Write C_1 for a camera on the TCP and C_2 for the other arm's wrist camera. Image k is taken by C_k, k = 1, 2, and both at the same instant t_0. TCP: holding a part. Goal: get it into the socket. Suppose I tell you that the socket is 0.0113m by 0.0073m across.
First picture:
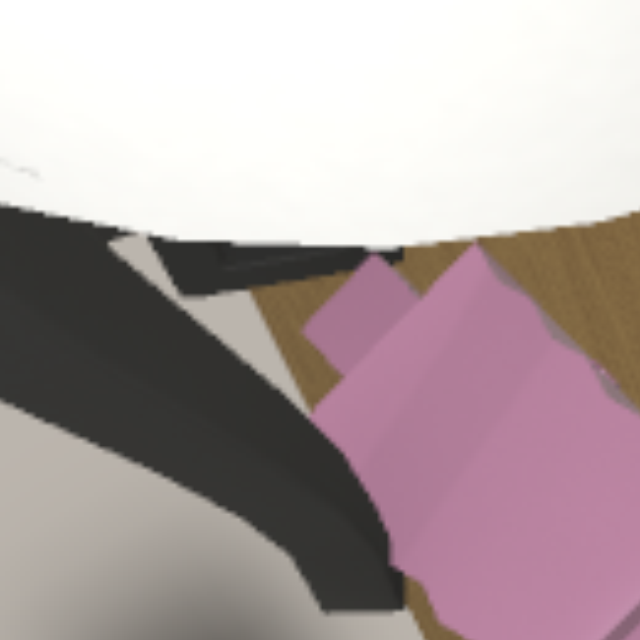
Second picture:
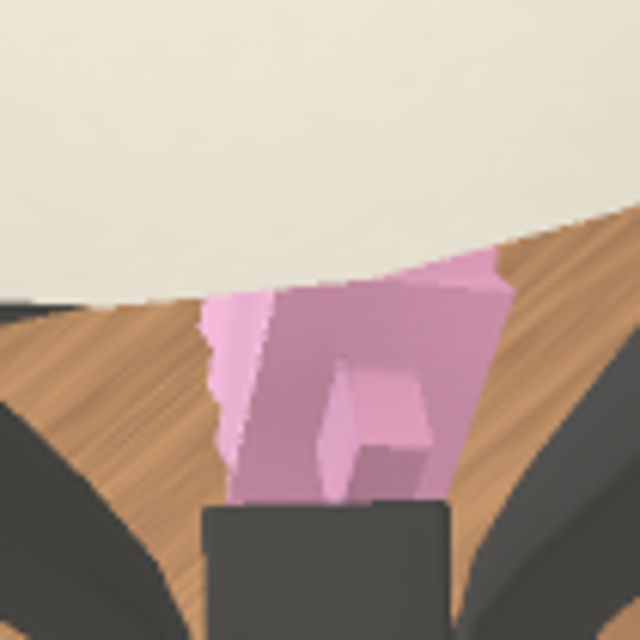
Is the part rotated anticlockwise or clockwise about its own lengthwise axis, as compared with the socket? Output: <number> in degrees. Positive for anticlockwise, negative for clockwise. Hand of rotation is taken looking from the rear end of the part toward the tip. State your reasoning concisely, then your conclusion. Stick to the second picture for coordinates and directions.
Across its tip, its midline runs from (346, 489) to (415, 494)
Matched to the socket, that would run from (346, 497) to (416, 486)
So it's rolled about 17° anticlockwise
=> +17
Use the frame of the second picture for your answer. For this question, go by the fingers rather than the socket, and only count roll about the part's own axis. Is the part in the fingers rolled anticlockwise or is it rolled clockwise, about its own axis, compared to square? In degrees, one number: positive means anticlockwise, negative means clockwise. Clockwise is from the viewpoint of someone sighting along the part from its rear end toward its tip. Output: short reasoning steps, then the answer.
Across its tip, its midline runs from (346, 489) to (415, 494)
Square in the fingers, that would run from (346, 498) to (416, 486)
So it's rolled about 18° anticlockwise
=> +18
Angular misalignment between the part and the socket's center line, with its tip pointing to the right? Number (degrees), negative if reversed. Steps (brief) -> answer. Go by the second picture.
Tip at (381, 492)
20 mm back along its center line: (347, 320)
If it were straight, that would be at (376, 239)
The difference has a component of 29.8 px to the left
At about 12.42 px/mm, that's 29.8 / 12.42 = 2.4 mm
Its rear end leans asin(2.4 / 20) = 7° that way, so its tip points to the right
=> +7
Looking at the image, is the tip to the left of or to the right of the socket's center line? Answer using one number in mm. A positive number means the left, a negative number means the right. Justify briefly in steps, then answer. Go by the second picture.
Tip at (381, 492), socket at (331, 538)
Gap along the axis ≈ 4.9 mm
Pushed straight in, it lands at (382, 553)
Its miss has a component of 51.2 px to the right
Scale that way ≈ 13.02 px/mm
Offset = 51.2 / 13.02 = 3.9 mm
=> -3.9
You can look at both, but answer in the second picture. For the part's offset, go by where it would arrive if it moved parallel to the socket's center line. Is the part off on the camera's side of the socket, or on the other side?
the other side
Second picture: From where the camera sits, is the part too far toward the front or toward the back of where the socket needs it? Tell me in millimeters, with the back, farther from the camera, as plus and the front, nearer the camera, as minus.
+5.2 mm
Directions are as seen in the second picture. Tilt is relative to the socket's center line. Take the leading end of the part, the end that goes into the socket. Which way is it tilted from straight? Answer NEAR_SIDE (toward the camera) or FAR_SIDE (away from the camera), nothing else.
NEAR_SIDE
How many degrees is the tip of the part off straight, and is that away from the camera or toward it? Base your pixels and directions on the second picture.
31°, toward the camera
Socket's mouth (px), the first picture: (278, 243)
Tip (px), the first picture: (349, 299)
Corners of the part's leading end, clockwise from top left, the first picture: (373, 253), (395, 272), (327, 344), (302, 327)
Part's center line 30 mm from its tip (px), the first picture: (555, 523)
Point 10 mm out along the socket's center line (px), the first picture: (295, 346)
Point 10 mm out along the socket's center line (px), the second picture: (328, 408)
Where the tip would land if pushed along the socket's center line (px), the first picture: (341, 250)
